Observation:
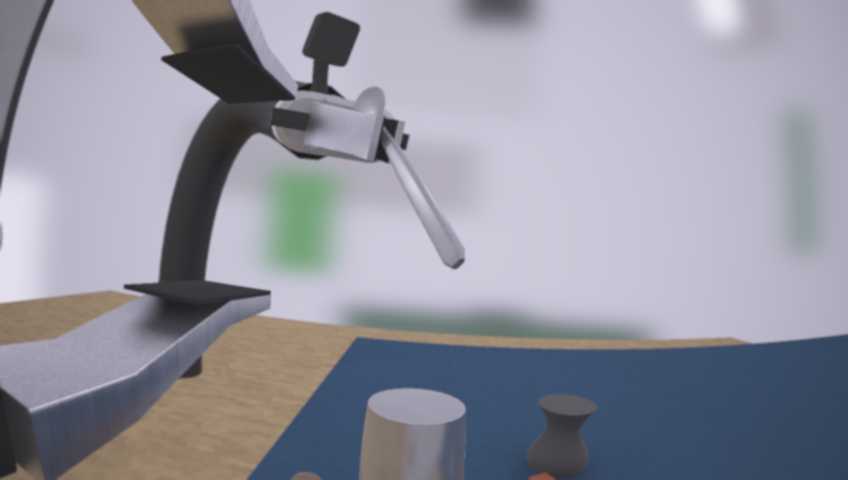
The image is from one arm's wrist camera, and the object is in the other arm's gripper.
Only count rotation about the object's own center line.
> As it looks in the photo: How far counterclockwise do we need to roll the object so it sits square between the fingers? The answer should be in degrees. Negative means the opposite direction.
19.8
